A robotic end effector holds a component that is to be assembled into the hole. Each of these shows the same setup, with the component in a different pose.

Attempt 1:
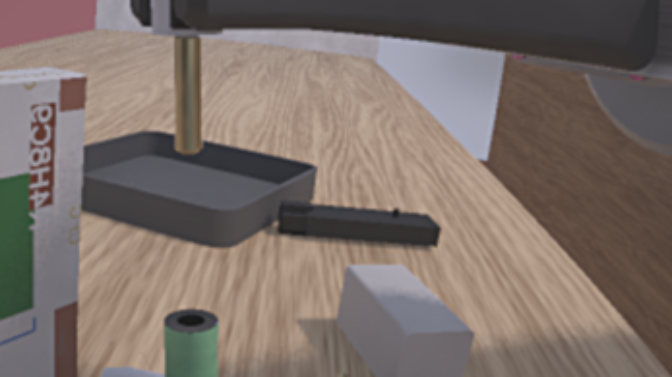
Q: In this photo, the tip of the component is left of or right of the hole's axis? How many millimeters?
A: Left, 0.1 mm
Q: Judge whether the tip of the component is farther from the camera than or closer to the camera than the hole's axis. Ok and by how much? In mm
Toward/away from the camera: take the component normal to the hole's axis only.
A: 0.0 mm
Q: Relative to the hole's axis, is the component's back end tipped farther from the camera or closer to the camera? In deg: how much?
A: 0°
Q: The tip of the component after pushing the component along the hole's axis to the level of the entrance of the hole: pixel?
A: (190, 320)
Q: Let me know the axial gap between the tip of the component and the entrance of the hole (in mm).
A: 28.4 mm

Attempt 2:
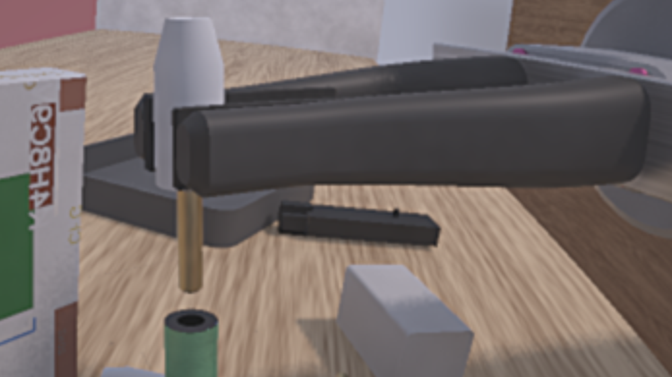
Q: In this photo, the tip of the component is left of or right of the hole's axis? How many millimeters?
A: 0.0 mm
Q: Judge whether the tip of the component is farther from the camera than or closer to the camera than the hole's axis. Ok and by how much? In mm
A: 0.0 mm
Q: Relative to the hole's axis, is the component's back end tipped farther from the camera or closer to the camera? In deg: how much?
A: 0°
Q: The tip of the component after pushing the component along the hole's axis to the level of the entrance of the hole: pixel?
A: (190, 320)
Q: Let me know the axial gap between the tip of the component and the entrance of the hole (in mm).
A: 5.6 mm
